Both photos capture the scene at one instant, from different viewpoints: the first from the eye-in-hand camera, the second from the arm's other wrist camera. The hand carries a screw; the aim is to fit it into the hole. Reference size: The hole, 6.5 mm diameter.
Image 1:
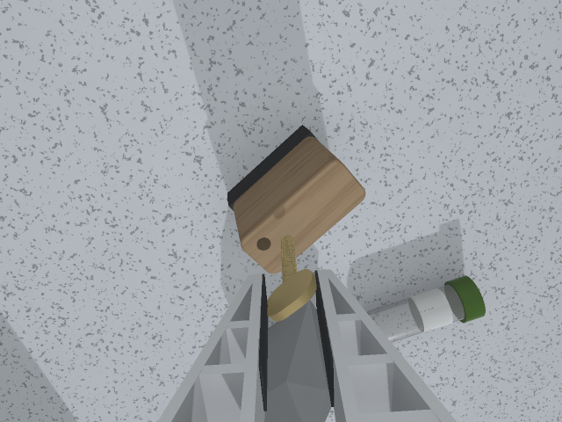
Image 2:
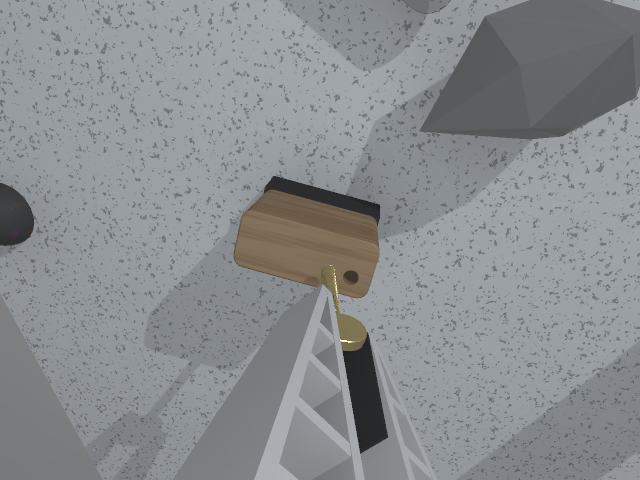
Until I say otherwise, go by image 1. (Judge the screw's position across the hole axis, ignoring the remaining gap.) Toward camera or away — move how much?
1 mm away from the camera.
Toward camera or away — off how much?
1 mm toward the camera.
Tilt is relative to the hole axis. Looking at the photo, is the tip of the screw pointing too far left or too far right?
It's pointing too far right.
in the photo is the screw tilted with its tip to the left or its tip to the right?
right
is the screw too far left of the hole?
no
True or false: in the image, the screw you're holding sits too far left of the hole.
False
